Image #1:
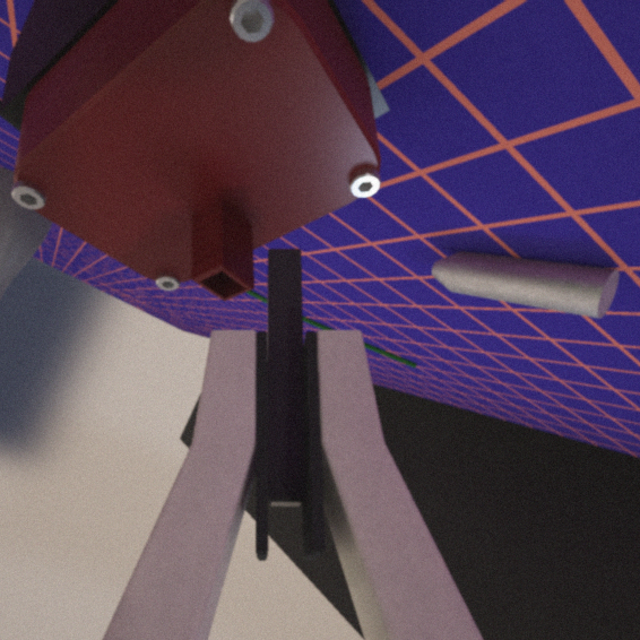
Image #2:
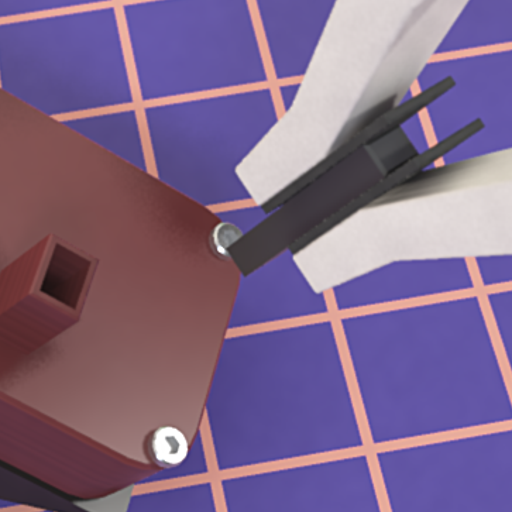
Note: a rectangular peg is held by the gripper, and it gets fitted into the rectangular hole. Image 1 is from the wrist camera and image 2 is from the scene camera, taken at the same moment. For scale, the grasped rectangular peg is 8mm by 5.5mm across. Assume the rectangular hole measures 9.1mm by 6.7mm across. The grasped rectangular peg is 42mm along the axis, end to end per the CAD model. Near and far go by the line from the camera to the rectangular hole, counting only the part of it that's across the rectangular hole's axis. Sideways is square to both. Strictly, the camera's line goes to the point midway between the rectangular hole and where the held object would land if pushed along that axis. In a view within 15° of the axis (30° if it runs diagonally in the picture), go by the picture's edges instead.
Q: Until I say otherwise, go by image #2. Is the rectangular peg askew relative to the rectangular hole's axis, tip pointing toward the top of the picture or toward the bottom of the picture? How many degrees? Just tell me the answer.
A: down, 3 degrees

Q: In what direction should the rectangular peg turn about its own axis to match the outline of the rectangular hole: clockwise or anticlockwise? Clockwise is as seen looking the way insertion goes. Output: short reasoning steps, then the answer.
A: Across its tip, its midline runs from [242, 242] to [258, 265]
Matched to the rectangular hole, that would run from [238, 247] to [262, 259]
So it's rolled about 35° clockwise
Answer: anticlockwise

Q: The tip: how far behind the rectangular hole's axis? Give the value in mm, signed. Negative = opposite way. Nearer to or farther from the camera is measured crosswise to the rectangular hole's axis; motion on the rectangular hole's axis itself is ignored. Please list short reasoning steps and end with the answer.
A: Image #2: tip at [250, 253], rectangular hole at [65, 276]
Image #1: tip at [283, 260], rectangular hole at [223, 285]
Let g be the gap along the axis, d the offset away from image #2's camera, and s the offset downward in image #2
s ≈ 13.2 mm
In image #2 it looks 26.2 mm out along the axis: 0.57 g + 0.82 d - 0.03 s = 26.2
In image #1 it looks -4.3 mm out along the axis: 0.84 g - 0.55 d - 0.06 s = -4.3
Solving: g = 11.7 mm, d = 24.3 mm
Answer: 24.3

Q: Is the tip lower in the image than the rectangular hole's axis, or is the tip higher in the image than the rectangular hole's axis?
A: lower

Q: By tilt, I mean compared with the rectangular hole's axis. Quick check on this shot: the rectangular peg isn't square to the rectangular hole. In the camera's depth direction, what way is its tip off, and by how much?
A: Away from the camera, 3°

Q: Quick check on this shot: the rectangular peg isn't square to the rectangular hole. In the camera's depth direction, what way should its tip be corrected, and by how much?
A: Toward the camera, 3°
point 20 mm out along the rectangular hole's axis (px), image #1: [224, 364]
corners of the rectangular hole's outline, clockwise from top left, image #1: [199, 281], [222, 270], [246, 289], [224, 298]
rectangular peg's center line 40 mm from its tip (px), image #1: [285, 490]
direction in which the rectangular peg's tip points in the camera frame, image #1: [0.00, -0.96, 0.28]
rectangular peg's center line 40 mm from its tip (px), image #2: [386, 154]
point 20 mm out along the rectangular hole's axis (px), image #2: [128, 231]
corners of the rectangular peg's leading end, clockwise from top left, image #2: [227, 251], [257, 233], [272, 256], [243, 274]
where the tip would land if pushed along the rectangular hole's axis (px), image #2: [212, 277]
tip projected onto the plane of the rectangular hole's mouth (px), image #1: [280, 206]

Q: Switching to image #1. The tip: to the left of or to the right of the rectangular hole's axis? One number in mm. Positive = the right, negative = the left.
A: 12.1

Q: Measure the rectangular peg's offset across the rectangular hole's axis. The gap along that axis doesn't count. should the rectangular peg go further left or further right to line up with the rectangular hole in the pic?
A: further left

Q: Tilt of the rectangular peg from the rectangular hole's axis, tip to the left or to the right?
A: right

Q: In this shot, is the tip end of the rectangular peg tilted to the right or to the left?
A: It's tilted to the right.
